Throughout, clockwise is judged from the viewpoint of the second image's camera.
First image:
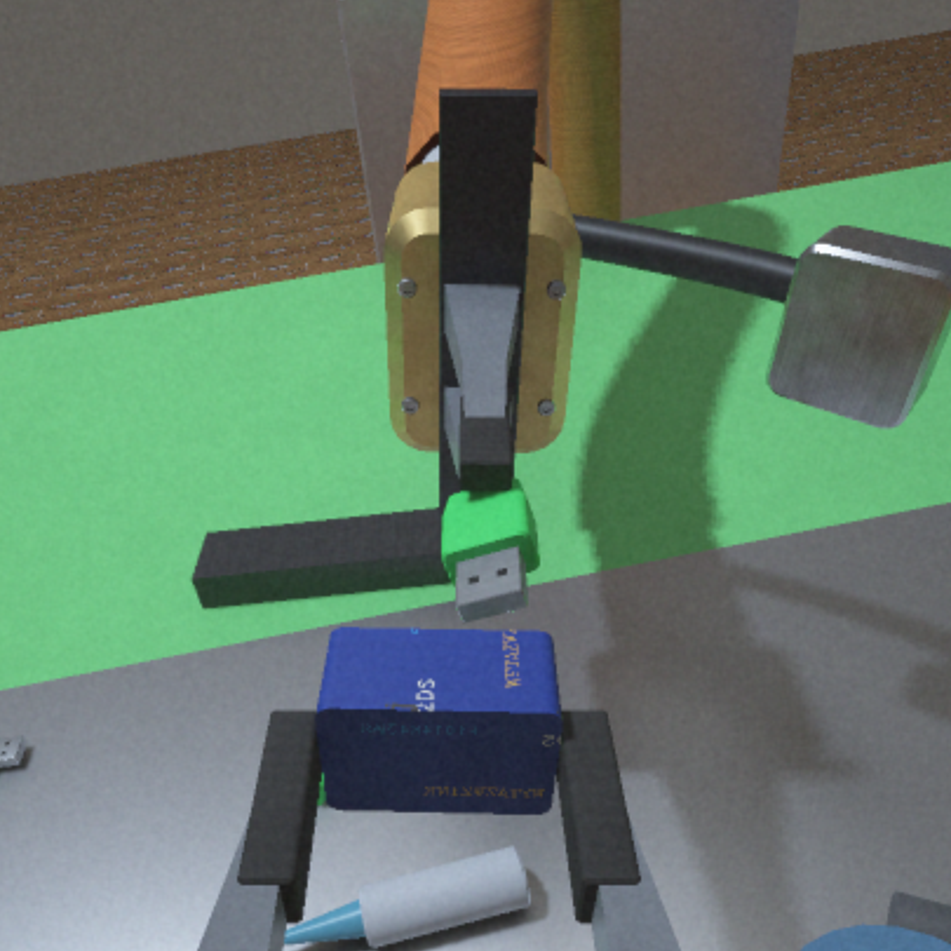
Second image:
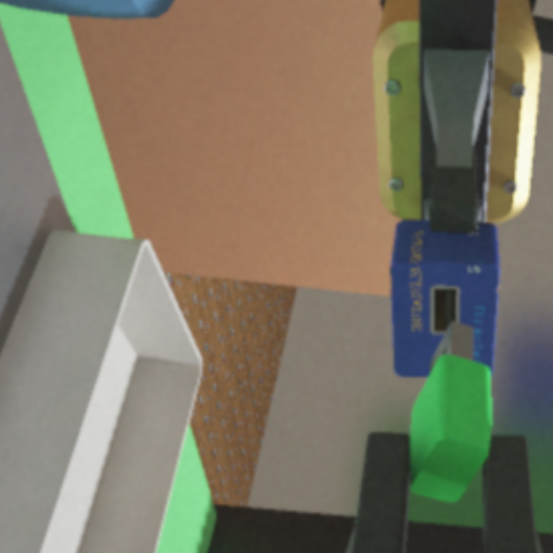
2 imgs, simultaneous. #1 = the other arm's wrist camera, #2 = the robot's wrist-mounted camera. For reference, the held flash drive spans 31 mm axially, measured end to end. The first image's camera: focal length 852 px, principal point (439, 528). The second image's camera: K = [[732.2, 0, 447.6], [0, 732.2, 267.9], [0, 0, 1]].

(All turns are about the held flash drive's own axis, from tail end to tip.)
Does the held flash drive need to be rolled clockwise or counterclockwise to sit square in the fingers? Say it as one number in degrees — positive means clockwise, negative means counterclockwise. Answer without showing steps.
-20.6
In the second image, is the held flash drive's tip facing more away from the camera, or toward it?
away
